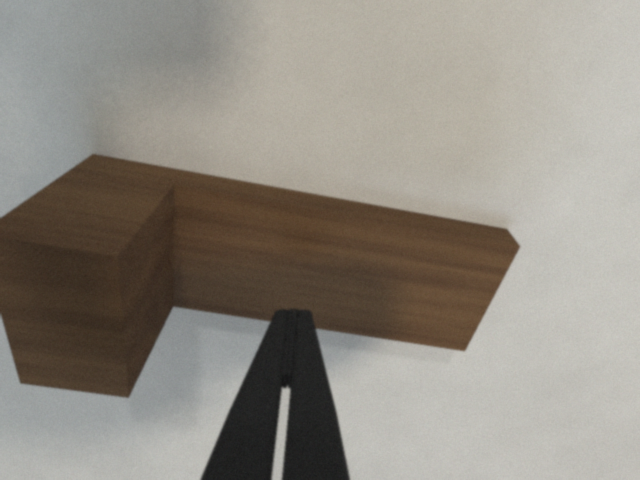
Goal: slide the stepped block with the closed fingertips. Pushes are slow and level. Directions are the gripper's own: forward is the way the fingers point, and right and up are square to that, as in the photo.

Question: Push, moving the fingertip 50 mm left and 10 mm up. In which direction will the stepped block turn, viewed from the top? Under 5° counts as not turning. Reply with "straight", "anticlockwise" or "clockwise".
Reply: straight

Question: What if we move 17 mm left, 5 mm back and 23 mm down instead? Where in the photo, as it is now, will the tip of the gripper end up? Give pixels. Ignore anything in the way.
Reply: (241, 378)

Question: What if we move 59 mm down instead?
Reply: (300, 434)

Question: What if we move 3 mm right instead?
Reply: (302, 314)

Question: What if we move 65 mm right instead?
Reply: (512, 315)

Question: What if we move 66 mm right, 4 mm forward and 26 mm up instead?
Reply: (532, 233)

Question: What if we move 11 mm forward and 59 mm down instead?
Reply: (301, 409)

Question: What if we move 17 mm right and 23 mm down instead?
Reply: (347, 368)
